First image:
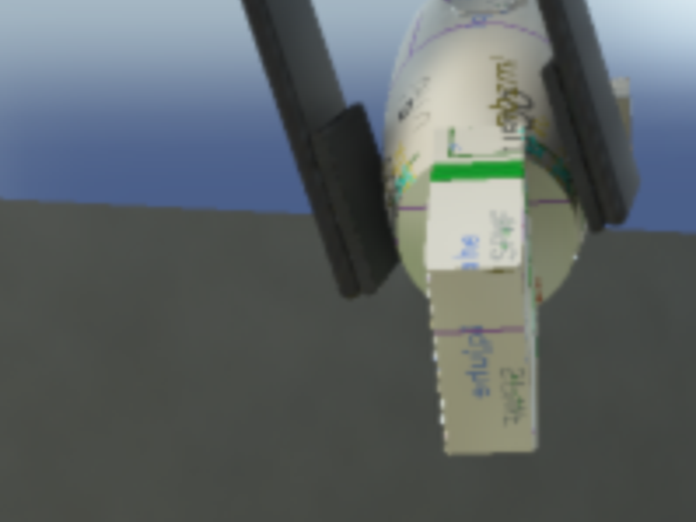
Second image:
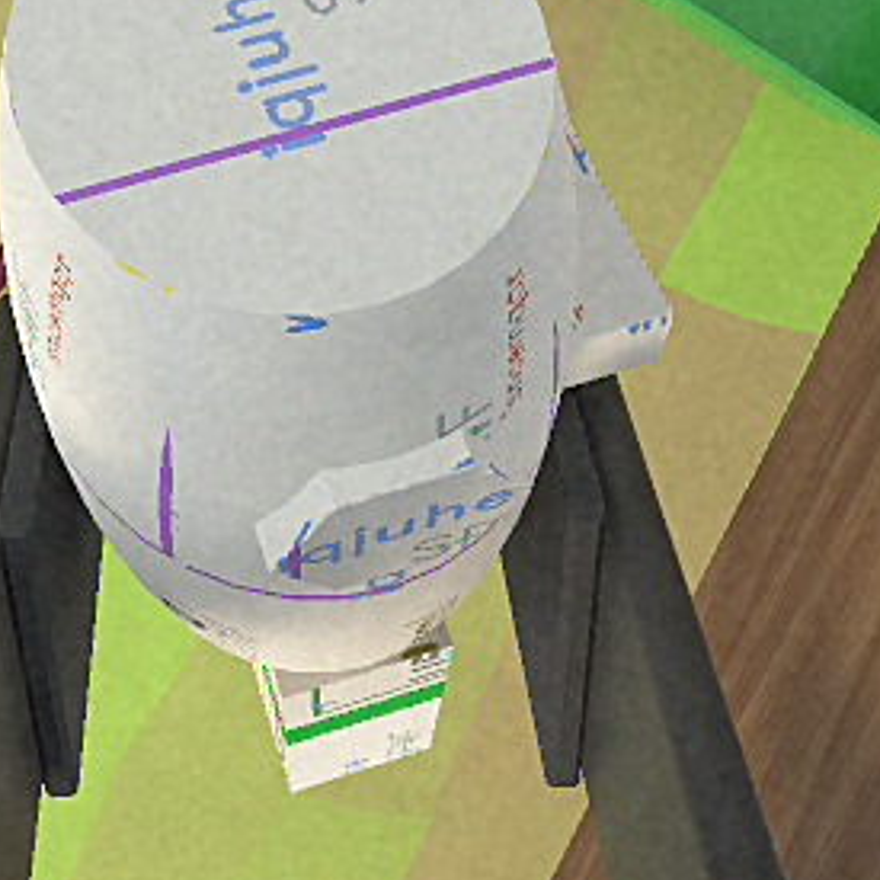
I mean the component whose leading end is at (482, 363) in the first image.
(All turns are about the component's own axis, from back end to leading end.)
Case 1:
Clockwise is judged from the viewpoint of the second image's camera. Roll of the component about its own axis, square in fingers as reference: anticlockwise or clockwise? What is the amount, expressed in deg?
Anticlockwise, 15.6 degrees

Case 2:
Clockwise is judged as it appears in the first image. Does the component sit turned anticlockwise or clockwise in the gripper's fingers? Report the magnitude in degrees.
Clockwise, 15.6 degrees
